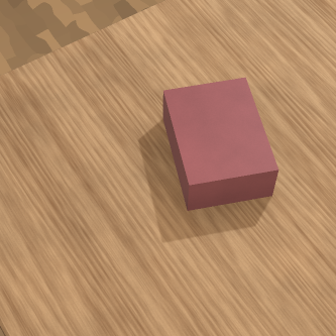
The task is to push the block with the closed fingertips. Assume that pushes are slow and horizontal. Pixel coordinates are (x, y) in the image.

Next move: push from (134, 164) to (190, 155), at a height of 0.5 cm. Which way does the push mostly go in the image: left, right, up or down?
right

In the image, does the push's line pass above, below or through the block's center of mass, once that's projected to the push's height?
Through it

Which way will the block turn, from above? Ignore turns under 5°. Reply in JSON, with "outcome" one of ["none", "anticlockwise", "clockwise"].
{"outcome": "none"}
